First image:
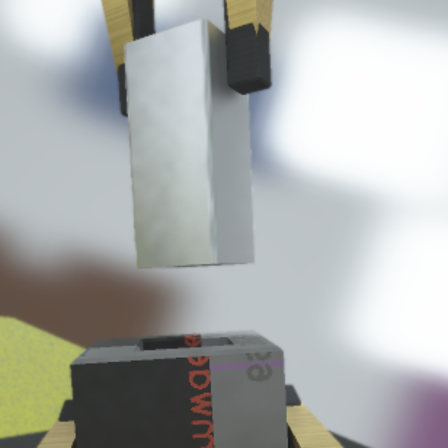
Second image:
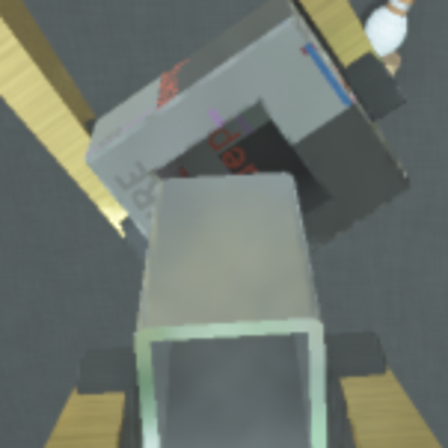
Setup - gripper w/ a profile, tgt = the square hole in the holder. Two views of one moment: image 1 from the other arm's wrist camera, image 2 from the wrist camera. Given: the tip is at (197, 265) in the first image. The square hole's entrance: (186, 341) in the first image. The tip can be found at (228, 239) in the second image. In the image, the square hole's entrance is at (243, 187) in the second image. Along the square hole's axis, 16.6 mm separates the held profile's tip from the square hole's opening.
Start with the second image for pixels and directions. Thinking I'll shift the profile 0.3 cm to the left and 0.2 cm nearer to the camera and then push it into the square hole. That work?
Not yet. That move goes the wrong way. Roll the profile 32° anticlockwise, as seen from its rear end. Shift the profile 0.3 cm to the right and 0.2 cm nearer to the camera. Then push it straight in.
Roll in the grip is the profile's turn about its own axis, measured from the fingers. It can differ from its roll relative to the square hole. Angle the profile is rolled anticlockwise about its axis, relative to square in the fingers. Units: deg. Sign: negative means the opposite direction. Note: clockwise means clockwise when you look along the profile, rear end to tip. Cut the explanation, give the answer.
0
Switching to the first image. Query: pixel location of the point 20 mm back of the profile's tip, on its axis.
(192, 173)
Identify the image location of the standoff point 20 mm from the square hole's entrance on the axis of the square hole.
(180, 251)
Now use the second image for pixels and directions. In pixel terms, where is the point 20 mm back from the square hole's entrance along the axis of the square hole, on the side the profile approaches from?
(247, 234)
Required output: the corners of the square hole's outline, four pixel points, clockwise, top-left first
(154, 173), (259, 101), (330, 200), (228, 268)
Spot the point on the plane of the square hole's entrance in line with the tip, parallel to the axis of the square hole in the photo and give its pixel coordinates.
(226, 199)
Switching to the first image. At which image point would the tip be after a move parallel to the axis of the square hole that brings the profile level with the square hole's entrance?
(201, 340)
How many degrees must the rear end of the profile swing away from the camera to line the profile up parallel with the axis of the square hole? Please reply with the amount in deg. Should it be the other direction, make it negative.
0
